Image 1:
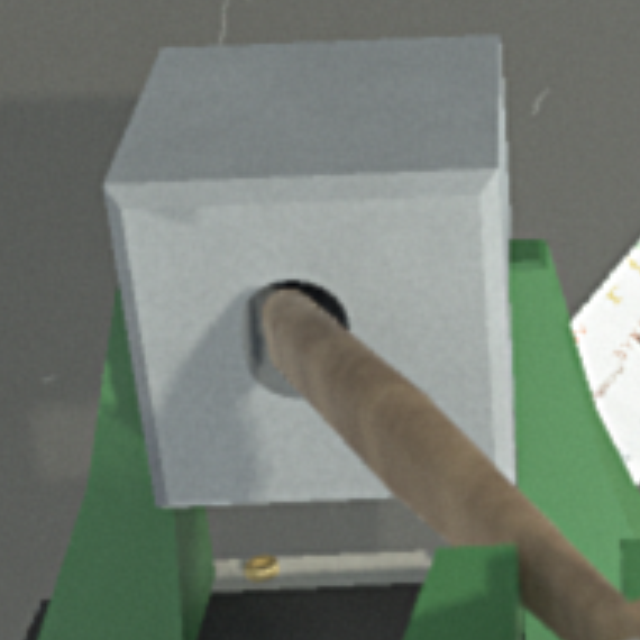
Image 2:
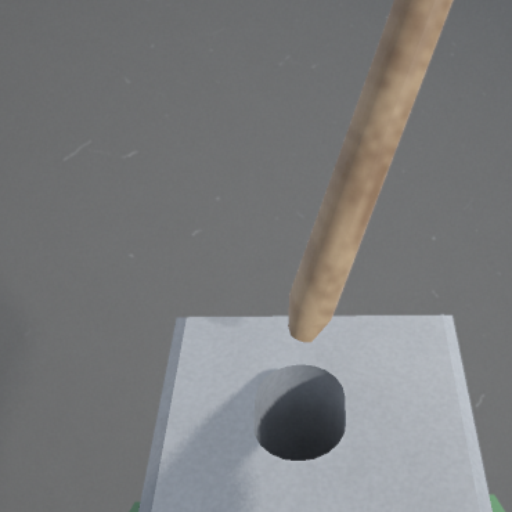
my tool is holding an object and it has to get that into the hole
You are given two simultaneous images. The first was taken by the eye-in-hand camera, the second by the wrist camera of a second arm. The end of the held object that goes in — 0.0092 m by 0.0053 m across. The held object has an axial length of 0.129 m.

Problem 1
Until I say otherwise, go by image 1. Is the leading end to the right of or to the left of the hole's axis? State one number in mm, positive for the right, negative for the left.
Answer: -1.7

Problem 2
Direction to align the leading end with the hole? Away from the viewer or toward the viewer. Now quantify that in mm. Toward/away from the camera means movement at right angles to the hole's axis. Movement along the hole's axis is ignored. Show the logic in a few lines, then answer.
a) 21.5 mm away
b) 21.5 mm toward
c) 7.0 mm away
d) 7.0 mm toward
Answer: Image 1: leading end at (283, 325), hole at (296, 340)
Image 2: leading end at (300, 332), hole at (299, 409)
Let g be the gap along the axis, d the offset away from image 1's camera, and s the offset to the right in image 1
s ≈ -1.7 mm
In image 1 it looks -1.4 mm out along the axis: 0.58 g + 0.81 d + 0.01 s = -1.4
In image 2 it looks 10.2 mm out along the axis: 0.62 g - 0.75 d - 0.23 s = 10.2
Solving: g = 7.4 mm, d = -7.0 mm
=> c

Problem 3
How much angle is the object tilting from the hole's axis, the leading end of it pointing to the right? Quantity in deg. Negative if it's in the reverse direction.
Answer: -13

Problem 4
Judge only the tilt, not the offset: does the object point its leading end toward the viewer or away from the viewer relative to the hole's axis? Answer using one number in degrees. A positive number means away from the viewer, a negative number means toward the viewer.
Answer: 27

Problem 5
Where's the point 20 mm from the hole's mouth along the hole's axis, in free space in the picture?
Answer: (274, 453)

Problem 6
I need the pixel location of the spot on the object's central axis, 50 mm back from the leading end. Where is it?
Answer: (403, 438)

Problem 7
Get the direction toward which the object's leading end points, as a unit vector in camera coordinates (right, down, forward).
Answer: [-0.35, -0.03, 0.94]

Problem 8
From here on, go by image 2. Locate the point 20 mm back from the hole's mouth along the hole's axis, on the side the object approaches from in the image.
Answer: (296, 300)

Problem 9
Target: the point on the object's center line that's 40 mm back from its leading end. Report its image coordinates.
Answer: (409, 35)

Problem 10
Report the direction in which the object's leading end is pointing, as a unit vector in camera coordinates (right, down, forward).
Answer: [-0.34, 0.89, 0.31]

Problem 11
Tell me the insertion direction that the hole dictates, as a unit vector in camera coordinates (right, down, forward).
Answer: [-0.02, 0.74, 0.67]

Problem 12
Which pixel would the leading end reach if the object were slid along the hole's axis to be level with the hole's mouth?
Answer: (301, 369)

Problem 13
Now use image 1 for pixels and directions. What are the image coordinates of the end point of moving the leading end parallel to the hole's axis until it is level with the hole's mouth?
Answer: (291, 286)

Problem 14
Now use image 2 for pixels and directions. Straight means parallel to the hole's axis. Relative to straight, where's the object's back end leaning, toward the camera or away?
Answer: It's leaning away from the camera.

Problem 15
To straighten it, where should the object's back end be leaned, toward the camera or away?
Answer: It should be leaned toward the camera.
